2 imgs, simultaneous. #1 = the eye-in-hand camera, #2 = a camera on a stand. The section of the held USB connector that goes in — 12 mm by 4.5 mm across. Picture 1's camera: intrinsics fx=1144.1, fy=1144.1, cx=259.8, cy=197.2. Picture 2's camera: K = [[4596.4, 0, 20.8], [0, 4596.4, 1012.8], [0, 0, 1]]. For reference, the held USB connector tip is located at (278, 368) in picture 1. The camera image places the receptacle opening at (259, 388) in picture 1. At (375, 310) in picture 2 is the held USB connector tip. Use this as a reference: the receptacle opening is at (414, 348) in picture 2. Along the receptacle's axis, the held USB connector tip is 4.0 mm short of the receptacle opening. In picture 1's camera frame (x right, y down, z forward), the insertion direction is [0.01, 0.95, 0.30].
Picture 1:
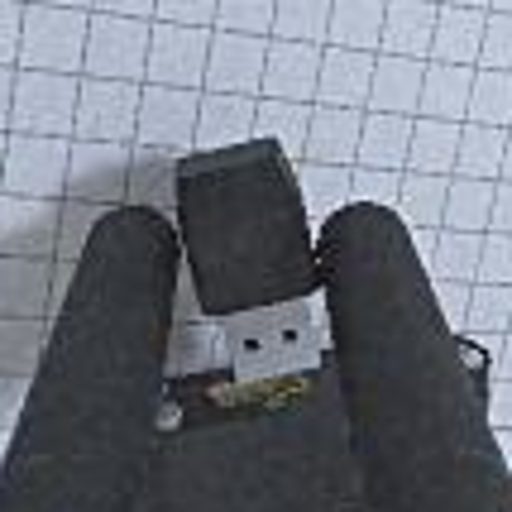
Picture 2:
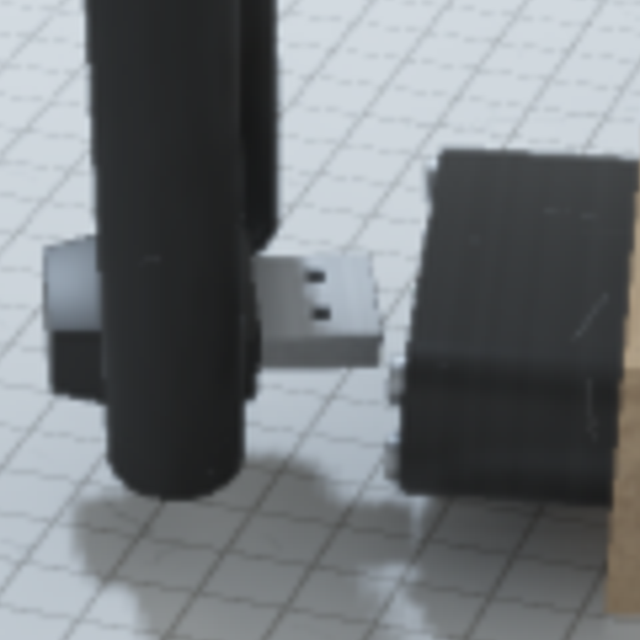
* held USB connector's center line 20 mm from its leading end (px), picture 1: (247, 239)
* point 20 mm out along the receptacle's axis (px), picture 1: (257, 255)
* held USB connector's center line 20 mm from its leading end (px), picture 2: (169, 316)
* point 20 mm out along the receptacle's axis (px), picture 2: (208, 335)
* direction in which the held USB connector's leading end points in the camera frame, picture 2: [1.00, -0.04, 0.05]
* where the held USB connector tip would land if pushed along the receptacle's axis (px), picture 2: (417, 312)
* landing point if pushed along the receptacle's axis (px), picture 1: (278, 395)

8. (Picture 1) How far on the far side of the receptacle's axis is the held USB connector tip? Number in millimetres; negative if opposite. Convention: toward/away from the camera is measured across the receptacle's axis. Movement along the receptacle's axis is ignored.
-2.2

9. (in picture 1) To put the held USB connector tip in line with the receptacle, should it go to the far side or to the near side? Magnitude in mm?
far side, 2.2 mm

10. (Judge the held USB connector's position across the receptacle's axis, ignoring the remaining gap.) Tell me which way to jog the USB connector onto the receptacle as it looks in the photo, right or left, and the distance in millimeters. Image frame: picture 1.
Left, 2.6 millimeters

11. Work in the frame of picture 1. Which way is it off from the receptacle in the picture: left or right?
Right

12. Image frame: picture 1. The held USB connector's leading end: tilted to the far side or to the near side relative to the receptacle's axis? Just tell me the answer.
far side

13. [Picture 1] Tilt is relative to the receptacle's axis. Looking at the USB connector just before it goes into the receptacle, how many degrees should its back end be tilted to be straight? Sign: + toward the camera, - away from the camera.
-4°

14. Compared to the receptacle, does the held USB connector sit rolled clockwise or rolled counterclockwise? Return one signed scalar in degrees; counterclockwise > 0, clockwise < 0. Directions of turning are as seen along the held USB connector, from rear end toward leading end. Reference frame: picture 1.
-16

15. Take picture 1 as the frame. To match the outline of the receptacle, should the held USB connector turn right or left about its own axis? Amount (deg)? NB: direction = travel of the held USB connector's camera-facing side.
right, 16°

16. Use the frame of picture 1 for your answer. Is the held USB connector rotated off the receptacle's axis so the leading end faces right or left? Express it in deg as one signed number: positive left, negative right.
-11

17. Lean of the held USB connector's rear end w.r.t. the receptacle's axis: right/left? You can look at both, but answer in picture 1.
left
